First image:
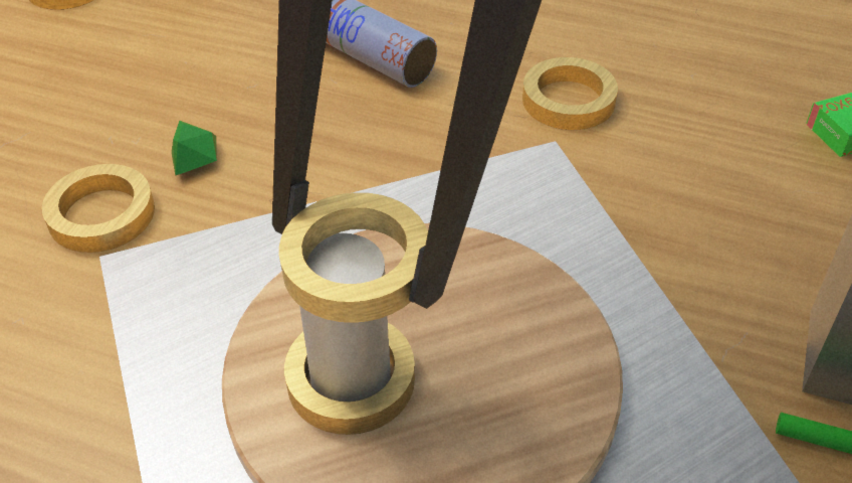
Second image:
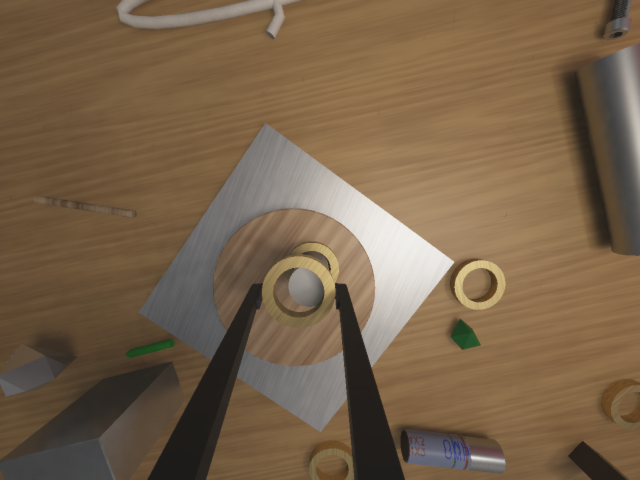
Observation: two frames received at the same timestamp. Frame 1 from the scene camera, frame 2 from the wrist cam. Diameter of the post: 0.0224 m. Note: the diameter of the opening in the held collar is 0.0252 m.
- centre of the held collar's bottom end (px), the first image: (356, 266)
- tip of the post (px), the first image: (339, 265)
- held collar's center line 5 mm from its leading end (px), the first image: (355, 252)
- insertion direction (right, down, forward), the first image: [0.01, 0.70, 0.72]
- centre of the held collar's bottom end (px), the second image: (299, 288)
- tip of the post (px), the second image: (309, 286)
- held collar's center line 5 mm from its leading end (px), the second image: (299, 291)
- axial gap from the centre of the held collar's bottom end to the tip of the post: 2 mm
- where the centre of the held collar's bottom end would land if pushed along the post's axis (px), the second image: (300, 287)
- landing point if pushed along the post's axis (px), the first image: (357, 272)
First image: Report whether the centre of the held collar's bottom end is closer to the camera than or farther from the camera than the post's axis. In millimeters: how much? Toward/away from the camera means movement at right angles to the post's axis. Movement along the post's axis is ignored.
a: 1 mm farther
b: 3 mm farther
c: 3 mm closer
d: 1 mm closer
c
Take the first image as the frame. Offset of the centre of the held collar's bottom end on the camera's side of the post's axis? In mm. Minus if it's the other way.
+3
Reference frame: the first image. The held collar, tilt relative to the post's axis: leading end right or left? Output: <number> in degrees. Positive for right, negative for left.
+1.0
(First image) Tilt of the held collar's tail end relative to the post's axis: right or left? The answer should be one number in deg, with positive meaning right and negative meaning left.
-1.0
